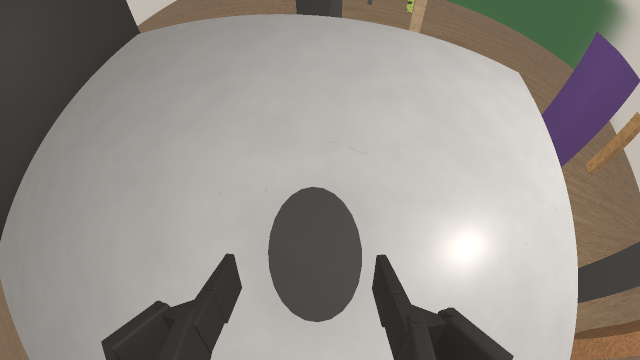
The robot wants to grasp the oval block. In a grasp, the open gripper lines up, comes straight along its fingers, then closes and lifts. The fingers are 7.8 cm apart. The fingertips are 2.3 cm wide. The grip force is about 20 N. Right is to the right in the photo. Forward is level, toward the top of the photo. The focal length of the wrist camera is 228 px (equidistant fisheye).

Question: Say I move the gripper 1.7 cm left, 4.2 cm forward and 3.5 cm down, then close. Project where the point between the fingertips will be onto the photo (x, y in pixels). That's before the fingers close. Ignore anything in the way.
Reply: (287, 224)

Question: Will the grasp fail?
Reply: Yes

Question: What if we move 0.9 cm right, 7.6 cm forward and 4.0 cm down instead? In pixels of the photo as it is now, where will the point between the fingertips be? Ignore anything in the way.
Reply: (320, 187)

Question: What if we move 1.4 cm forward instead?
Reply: (305, 250)

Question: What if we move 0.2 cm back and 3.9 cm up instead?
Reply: (297, 270)

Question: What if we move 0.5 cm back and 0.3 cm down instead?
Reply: (305, 283)

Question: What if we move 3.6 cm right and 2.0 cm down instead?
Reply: (363, 276)

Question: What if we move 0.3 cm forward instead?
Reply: (304, 270)

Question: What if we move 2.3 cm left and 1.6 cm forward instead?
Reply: (266, 246)
